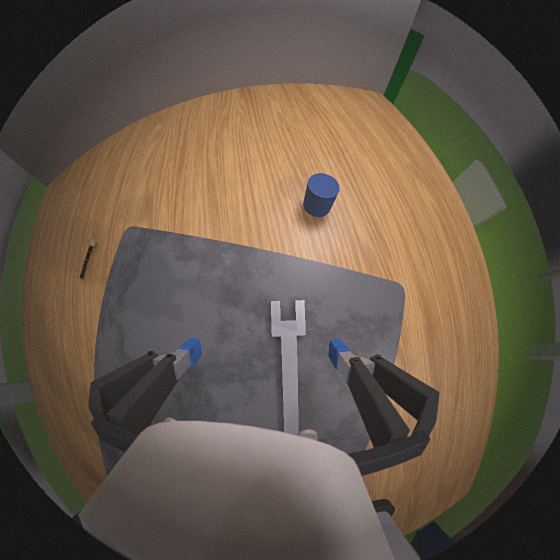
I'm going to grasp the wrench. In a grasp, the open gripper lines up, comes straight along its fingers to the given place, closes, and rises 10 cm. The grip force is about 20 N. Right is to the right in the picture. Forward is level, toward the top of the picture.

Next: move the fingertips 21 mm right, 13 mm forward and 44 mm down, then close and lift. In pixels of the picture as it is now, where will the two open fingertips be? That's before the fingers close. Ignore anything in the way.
[237, 329] and [337, 328]

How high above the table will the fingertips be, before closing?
6 mm

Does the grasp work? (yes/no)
yes

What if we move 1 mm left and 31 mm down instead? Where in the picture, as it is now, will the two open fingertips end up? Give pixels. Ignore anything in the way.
[211, 343] and [318, 344]

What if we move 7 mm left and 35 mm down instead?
[207, 342] and [312, 344]

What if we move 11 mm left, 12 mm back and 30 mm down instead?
[202, 354] and [308, 357]
